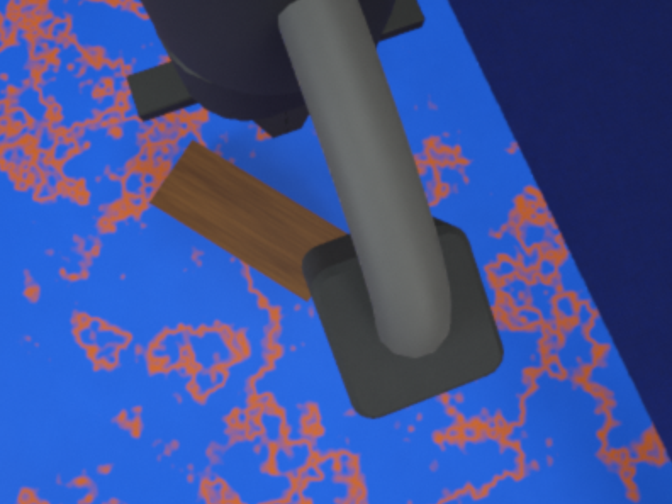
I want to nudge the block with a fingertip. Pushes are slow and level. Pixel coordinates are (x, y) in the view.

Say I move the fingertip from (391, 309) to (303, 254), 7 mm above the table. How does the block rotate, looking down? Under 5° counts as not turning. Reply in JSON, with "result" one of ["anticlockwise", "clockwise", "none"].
{"result": "none"}
